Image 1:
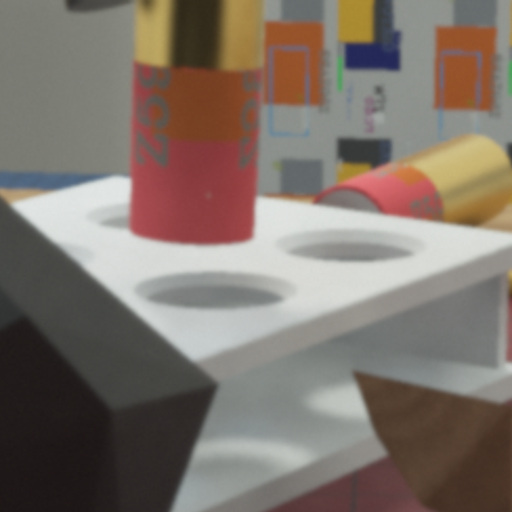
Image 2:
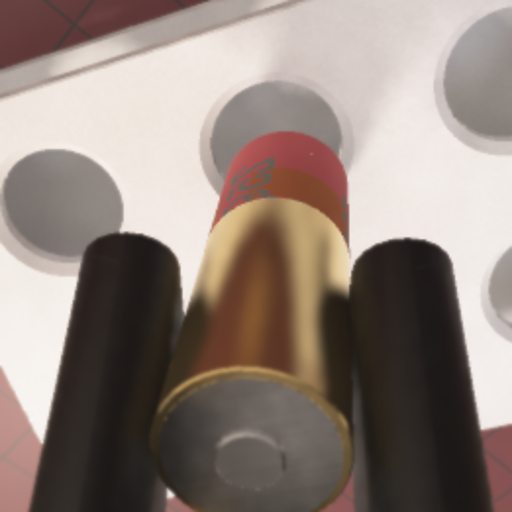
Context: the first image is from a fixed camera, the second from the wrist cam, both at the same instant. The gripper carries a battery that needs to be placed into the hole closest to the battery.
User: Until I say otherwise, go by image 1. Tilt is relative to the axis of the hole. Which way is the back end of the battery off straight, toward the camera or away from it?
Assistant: Away from the camera, by 2°.

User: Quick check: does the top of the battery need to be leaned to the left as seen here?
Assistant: Yes.

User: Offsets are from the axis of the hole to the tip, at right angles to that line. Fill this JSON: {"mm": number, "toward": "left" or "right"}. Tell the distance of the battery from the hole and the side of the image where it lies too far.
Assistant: {"mm": 3.9, "toward": "left"}

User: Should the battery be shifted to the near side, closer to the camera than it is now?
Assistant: Yes
